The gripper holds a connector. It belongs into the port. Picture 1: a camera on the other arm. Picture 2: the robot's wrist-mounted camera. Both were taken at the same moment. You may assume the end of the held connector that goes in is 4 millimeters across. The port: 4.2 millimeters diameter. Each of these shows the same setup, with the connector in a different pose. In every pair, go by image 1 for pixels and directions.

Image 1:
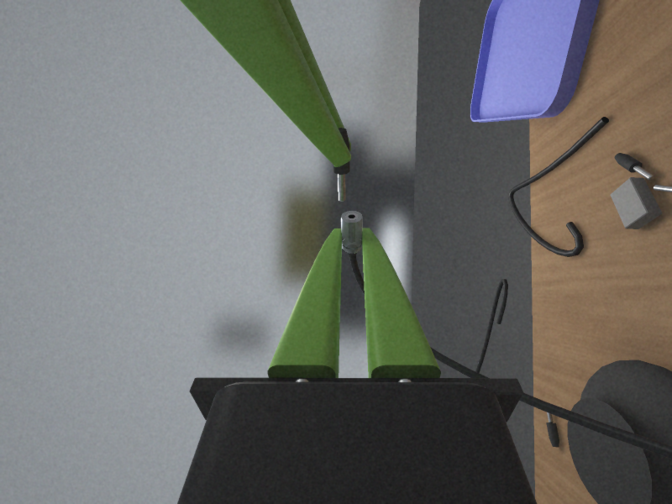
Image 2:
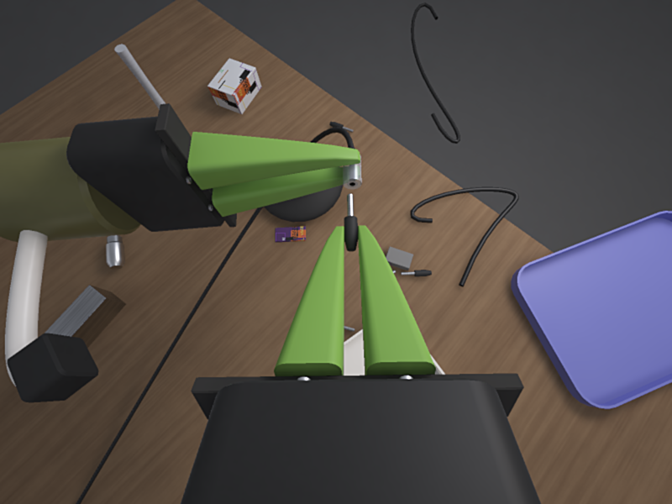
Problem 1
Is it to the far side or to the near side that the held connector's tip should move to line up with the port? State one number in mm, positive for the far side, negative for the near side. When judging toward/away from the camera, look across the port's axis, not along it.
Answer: 1.6

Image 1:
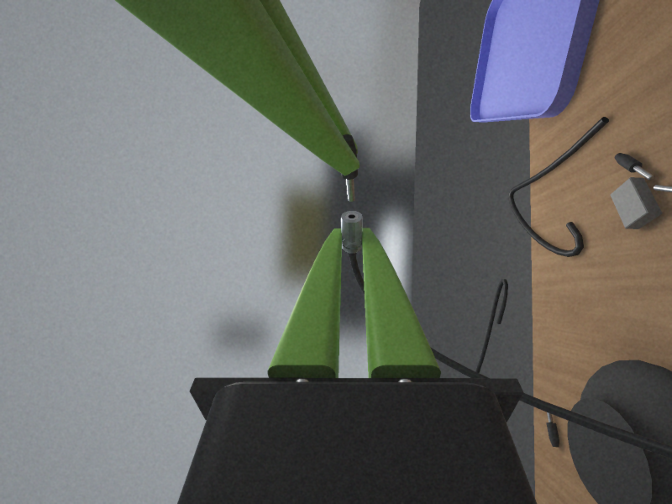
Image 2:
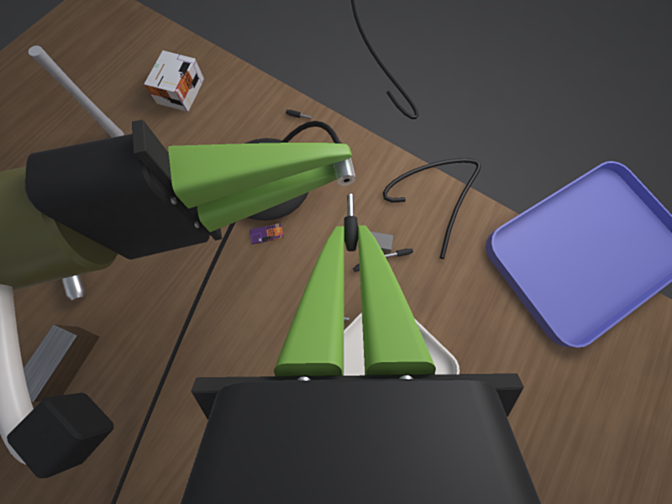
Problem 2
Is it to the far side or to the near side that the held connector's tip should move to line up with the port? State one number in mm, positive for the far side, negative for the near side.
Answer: 0.0

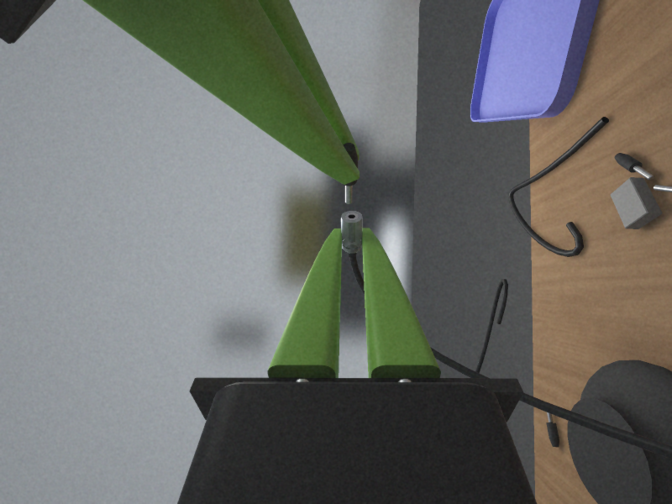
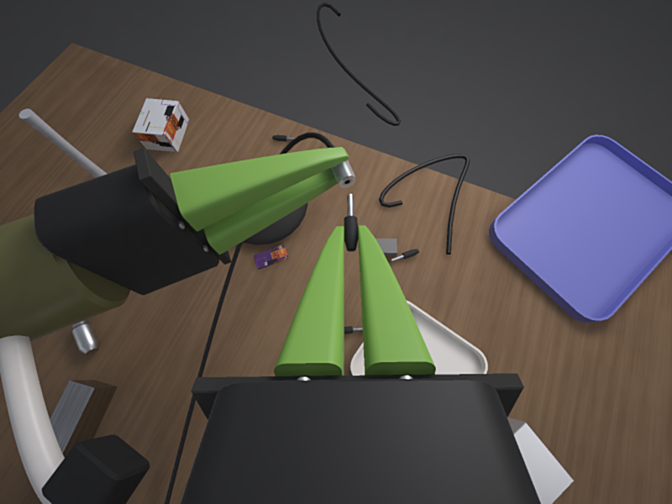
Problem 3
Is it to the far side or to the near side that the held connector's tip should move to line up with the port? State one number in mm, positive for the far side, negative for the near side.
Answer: 2.2

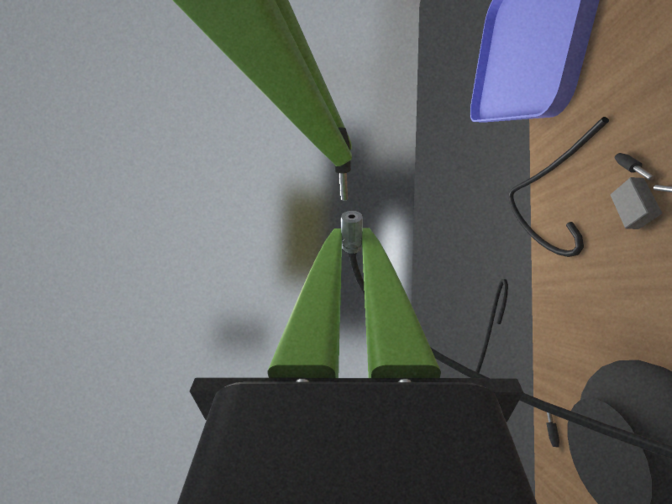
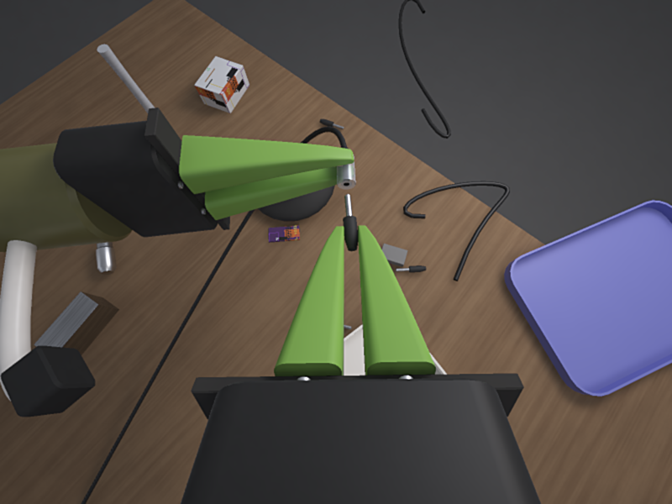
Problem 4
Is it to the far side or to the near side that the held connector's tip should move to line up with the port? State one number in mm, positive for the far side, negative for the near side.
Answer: -0.1
